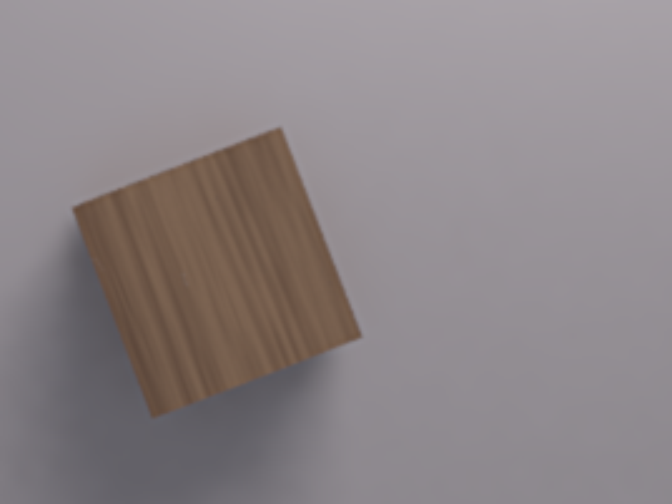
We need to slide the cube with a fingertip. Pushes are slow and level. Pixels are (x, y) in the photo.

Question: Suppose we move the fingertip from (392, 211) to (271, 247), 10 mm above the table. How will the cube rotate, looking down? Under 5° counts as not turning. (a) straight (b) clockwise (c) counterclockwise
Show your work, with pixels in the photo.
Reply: In the photo, it goes mostly left.
The center of mass is at (214, 266). Projected to the push's height, it's at (213, 262).
The push's line passes through the center of mass.
Pushing left, through the center of mass, slides it with almost no turn.
Answer: a
